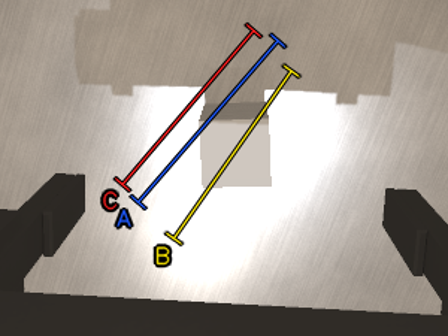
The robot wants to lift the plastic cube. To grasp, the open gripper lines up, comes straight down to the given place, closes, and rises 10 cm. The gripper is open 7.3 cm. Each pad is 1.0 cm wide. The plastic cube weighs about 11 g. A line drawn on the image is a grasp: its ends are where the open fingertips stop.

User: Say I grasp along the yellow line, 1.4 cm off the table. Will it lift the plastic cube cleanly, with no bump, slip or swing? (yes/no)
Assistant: yes
